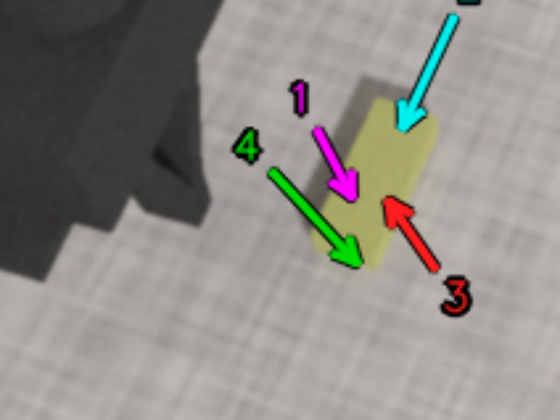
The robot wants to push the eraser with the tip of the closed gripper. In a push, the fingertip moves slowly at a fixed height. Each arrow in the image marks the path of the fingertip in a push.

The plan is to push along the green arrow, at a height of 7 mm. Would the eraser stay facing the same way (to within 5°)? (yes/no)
no
